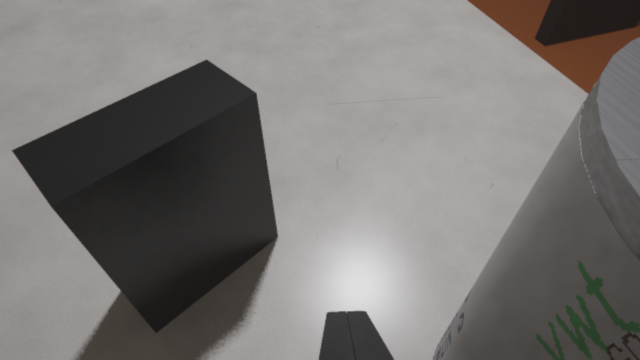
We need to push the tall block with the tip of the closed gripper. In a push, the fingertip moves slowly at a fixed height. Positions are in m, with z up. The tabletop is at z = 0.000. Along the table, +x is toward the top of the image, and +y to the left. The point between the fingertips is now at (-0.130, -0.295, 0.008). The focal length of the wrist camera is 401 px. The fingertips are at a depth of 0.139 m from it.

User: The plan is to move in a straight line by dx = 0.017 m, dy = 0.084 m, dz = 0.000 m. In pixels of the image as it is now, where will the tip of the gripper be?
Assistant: (120, 271)

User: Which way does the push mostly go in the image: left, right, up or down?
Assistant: left

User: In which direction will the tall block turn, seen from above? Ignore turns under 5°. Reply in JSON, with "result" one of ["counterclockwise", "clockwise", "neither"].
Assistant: {"result": "clockwise"}
